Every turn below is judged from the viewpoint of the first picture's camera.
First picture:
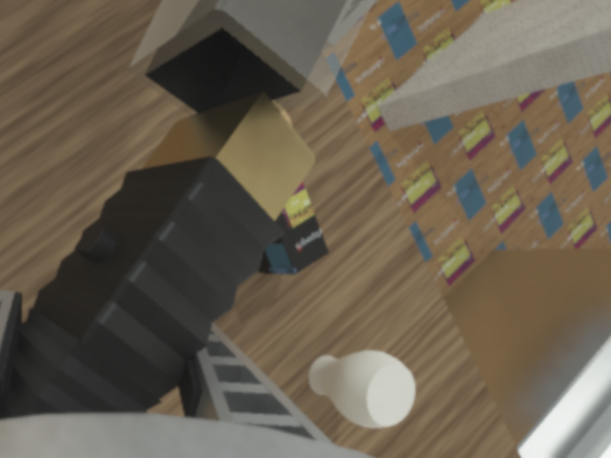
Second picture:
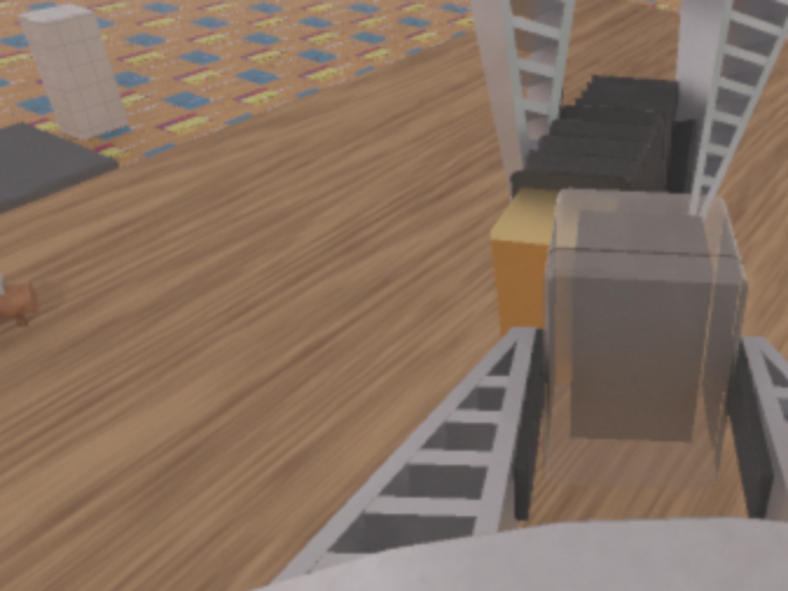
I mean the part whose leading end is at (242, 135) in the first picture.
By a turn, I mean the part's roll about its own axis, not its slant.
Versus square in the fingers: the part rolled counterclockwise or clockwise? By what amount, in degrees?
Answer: 24° clockwise

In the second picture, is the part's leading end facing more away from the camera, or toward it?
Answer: toward

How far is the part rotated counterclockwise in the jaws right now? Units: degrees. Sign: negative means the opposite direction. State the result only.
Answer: -24

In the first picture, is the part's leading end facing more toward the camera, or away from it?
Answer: away
